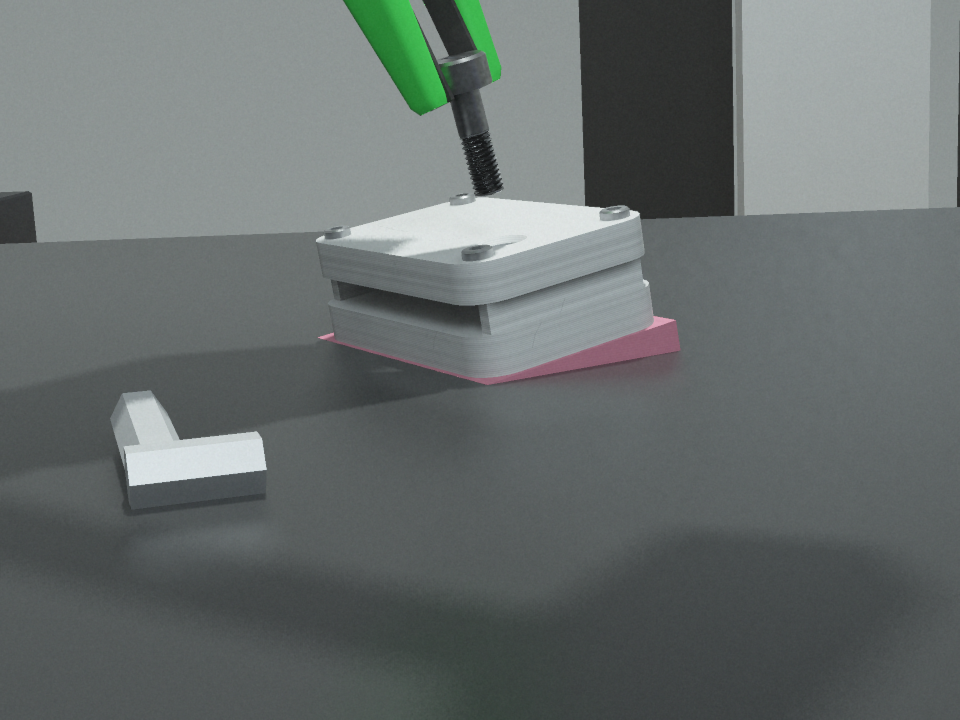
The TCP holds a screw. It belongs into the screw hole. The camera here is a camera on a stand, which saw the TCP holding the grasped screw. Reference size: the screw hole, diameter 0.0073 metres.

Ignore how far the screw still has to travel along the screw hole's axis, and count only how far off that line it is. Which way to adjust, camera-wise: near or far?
Far.

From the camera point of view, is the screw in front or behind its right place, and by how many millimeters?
In front, 2.5 mm

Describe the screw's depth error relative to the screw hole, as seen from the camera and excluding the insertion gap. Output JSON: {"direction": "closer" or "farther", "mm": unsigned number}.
{"direction": "closer", "mm": 2.5}

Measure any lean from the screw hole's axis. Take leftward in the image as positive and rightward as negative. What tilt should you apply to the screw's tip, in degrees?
5°

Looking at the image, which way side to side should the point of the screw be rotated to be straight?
Left

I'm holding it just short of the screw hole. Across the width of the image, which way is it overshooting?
To the left.

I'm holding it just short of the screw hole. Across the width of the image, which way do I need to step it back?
To the right.
